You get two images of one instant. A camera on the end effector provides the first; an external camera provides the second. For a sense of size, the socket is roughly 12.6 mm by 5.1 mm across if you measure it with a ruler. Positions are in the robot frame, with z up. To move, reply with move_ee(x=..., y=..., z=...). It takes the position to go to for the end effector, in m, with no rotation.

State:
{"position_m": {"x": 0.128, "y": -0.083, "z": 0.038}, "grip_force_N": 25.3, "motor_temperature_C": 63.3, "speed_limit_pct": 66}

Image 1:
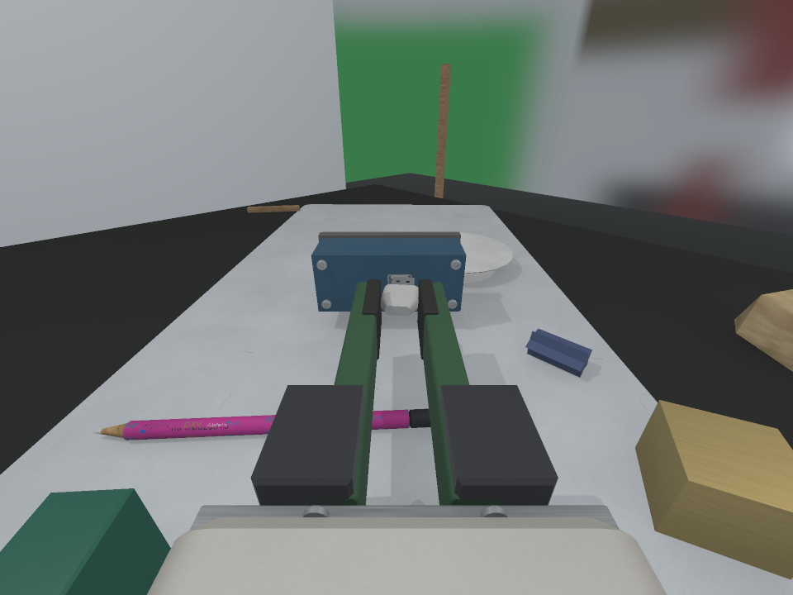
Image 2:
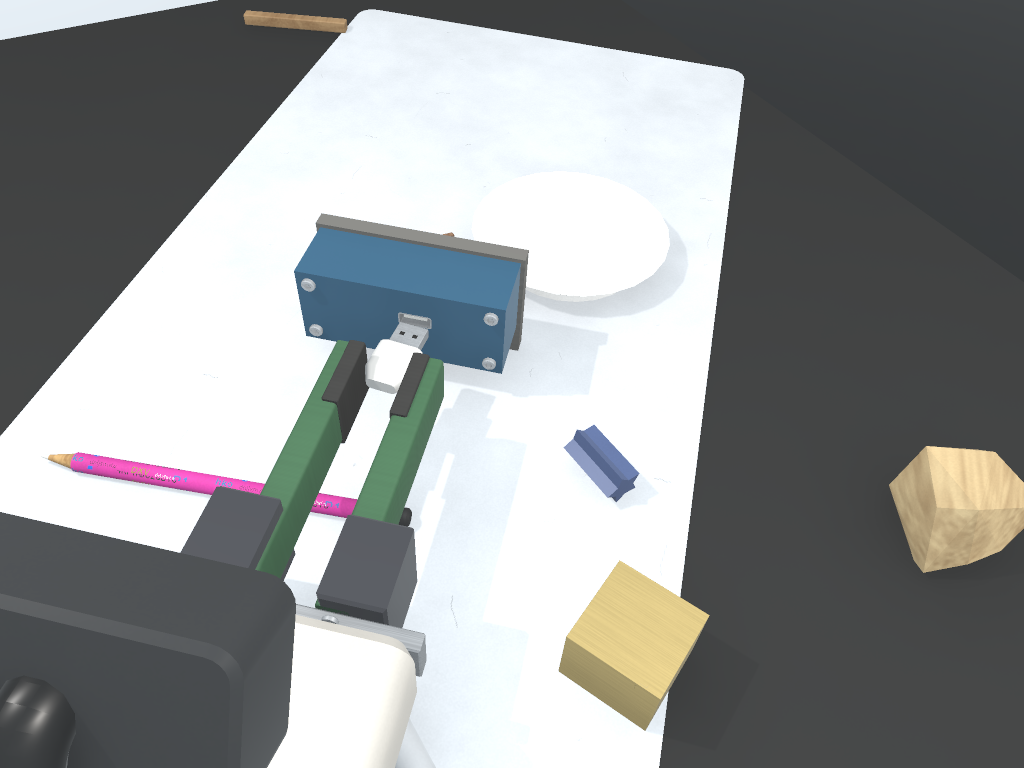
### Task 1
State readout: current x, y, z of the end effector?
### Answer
{"x": 0.128, "y": -0.083, "z": 0.038}

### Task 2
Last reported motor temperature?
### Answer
63.3 C

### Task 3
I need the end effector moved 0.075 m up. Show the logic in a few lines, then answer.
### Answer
Now at {"x": 0.128, "y": -0.083, "z": 0.038}
Move by {"x": 0.000, "y": 0.000, "z": 0.075}
x: 0.128 + 0.000 = 0.128
y: -0.083 + 0.000 = -0.083
z: 0.038 + 0.075 = 0.113
Final answer: move_ee(x=0.128, y=-0.083, z=0.113)
